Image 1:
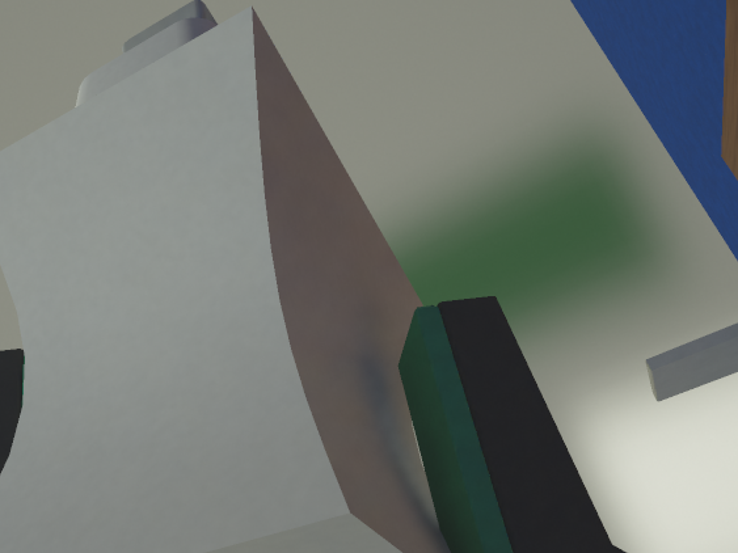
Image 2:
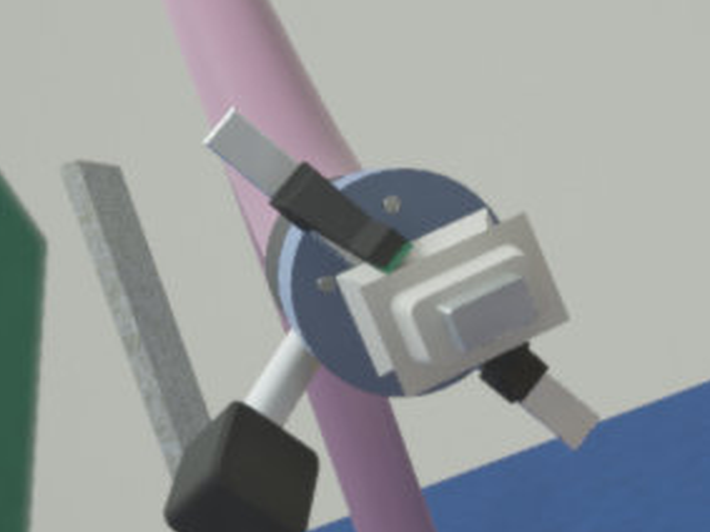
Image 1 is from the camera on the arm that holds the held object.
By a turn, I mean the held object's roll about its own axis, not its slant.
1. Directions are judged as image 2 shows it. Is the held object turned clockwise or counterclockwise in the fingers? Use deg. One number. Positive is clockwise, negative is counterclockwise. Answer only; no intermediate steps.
26

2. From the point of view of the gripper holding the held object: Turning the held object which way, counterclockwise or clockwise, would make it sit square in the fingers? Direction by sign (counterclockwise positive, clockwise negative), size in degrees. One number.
-26

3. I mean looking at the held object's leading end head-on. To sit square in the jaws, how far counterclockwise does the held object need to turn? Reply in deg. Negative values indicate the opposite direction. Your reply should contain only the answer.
26

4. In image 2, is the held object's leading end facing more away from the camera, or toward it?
Toward
